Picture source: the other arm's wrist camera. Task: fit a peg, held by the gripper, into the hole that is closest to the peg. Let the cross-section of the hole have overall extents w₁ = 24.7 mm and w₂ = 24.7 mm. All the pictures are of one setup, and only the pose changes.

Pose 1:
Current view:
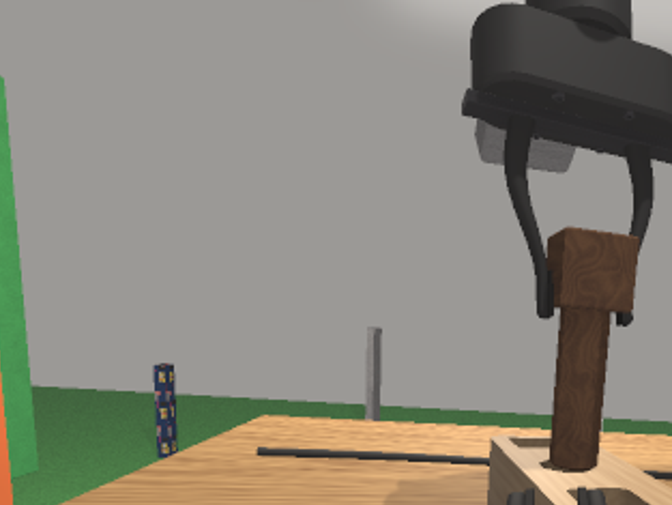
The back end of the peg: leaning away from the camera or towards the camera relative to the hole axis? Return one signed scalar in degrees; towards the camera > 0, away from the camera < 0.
0

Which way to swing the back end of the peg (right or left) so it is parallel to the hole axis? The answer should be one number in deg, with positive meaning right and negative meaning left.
0

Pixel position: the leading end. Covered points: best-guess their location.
(572, 465)

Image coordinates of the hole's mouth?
(566, 465)

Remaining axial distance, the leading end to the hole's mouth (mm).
0.2 mm

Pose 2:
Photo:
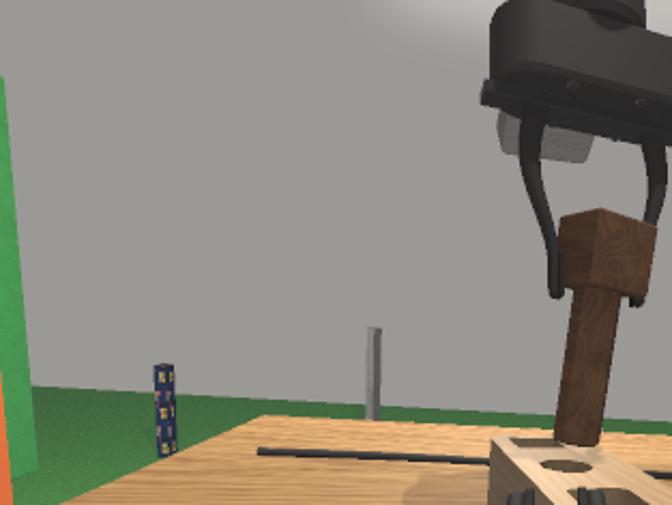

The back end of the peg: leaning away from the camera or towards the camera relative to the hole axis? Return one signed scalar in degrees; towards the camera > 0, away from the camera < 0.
-2

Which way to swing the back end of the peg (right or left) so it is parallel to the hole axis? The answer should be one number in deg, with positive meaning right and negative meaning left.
-4

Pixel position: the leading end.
(575, 442)

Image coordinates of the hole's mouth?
(566, 465)

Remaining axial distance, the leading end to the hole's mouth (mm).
9.7 mm

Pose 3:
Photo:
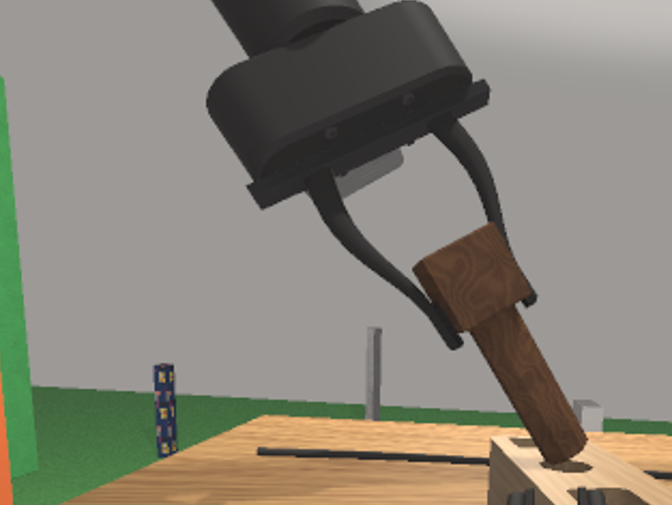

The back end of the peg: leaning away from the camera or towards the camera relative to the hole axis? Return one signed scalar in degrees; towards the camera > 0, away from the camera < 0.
12

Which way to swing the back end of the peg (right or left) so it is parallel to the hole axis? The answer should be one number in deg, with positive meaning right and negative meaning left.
32

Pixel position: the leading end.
(567, 452)

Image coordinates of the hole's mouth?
(566, 465)

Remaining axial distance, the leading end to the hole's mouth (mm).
6.3 mm
